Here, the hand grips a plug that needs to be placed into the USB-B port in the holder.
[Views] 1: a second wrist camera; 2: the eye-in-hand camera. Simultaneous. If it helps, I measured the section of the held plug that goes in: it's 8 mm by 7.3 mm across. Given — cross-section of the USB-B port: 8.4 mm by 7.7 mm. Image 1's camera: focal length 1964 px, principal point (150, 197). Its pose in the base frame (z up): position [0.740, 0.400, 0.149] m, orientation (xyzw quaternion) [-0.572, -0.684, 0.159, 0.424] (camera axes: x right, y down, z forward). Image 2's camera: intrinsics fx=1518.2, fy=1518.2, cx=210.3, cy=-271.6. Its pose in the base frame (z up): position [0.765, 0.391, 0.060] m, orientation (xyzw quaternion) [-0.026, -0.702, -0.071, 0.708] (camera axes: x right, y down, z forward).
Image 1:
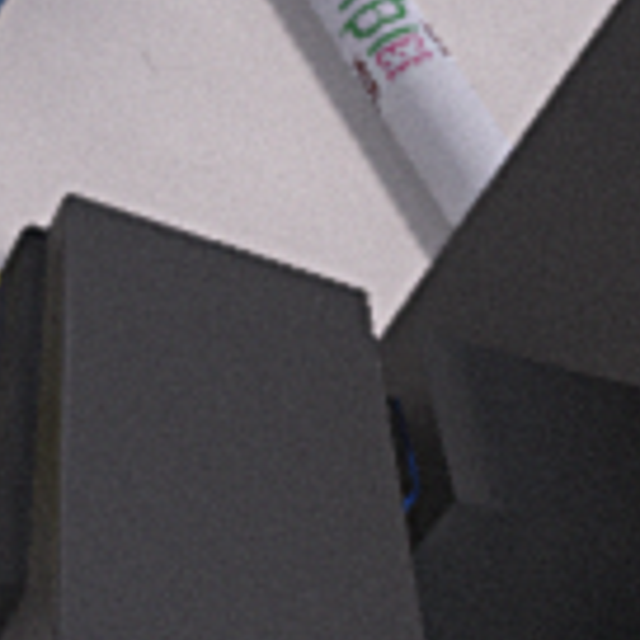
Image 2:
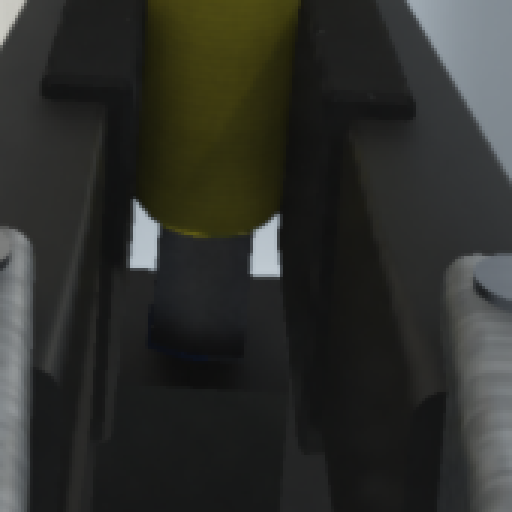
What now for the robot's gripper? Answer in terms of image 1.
It's lined up and straight, so push it straight in.
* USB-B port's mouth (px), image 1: (382, 477)
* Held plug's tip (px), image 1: (381, 476)
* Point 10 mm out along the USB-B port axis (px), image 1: (250, 446)
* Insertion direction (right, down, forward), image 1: [0.91, 0.25, 0.32]
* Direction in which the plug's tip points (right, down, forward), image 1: [0.91, 0.25, 0.32]
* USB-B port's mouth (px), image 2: (195, 328)
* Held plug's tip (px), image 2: (196, 326)
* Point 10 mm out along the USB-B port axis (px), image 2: (203, 215)
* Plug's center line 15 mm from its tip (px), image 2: (210, 155)
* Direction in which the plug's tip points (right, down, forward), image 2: [-0.07, 0.98, 0.21]
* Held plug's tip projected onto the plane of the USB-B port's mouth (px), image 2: (196, 328)
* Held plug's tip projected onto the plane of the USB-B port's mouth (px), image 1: (383, 476)
